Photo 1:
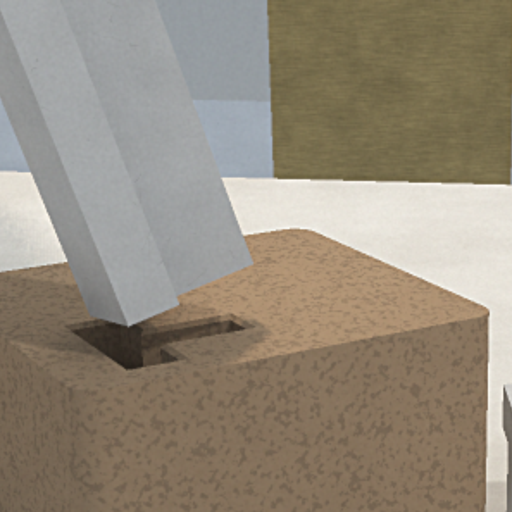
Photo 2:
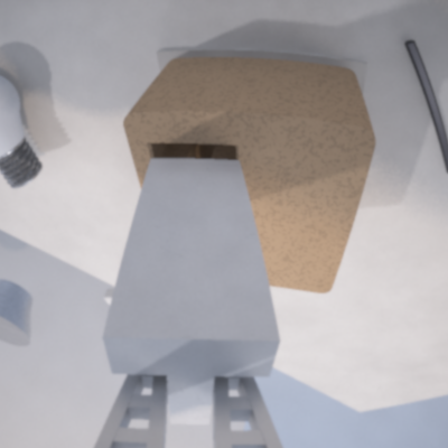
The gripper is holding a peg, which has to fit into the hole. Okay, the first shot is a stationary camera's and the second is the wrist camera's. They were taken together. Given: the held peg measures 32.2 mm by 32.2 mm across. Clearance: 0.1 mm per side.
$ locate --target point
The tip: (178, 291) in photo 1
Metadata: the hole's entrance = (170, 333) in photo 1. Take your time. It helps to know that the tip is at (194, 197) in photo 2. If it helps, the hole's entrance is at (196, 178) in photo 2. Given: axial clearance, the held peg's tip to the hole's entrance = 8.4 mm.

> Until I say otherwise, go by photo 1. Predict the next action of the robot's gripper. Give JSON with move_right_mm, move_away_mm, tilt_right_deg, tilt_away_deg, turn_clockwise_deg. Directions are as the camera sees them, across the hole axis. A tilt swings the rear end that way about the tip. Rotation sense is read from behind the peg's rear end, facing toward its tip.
{"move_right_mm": -2.1, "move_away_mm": -1.9, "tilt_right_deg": 18, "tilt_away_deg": -7, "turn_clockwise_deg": -6}
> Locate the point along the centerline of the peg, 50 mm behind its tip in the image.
(86, 57)
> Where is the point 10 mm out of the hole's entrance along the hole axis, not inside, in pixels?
(168, 287)
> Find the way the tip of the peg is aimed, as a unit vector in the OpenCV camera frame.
[0.32, 0.89, 0.32]
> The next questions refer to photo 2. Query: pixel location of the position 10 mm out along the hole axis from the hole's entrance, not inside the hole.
(190, 194)
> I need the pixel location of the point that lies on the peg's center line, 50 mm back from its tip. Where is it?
(192, 278)
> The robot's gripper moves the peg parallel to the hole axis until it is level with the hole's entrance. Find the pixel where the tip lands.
(199, 183)
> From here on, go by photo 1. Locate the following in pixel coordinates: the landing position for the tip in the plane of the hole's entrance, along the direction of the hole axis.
(180, 330)
